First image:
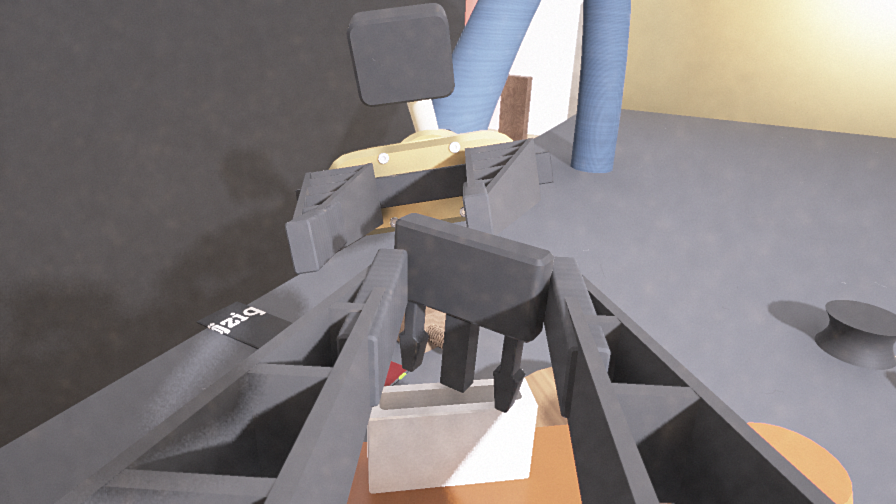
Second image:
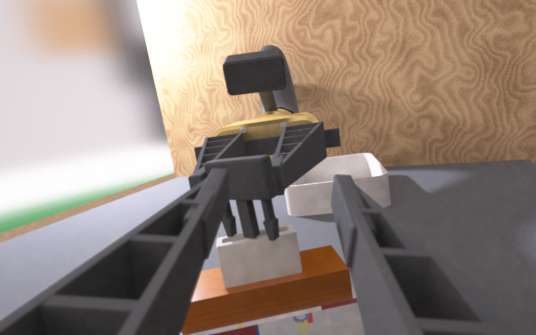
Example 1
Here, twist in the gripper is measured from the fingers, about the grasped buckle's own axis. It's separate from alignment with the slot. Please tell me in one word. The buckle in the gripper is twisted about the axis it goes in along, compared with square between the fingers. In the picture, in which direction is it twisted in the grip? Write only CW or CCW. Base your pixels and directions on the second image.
CW
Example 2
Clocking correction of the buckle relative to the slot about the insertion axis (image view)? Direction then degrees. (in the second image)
CCW 40 deg
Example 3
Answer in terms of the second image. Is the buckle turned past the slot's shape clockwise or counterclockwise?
clockwise
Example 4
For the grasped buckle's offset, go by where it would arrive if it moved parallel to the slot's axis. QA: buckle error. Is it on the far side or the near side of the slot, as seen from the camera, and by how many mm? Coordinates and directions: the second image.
Near side, 3.4 mm
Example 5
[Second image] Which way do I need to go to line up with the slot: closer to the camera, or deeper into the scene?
Deeper into the scene.
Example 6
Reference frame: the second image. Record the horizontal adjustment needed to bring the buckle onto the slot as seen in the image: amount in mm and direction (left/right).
1.8 mm right
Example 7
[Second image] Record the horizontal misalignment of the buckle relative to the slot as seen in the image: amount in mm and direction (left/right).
1.8 mm left
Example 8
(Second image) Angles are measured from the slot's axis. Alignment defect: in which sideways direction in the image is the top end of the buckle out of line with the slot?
Left
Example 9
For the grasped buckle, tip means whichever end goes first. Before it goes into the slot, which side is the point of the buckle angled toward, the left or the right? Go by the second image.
It's angled toward the right.
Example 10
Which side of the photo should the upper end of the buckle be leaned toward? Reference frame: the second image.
The right.
